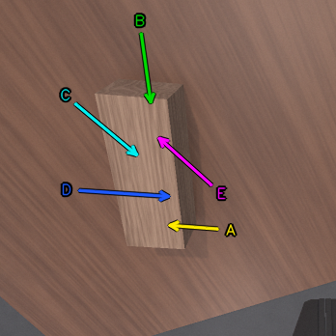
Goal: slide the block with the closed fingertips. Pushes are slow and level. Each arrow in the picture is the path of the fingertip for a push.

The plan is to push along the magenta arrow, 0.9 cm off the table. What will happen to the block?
It slides, and turns counterclockwise by about 20° (seen from above).
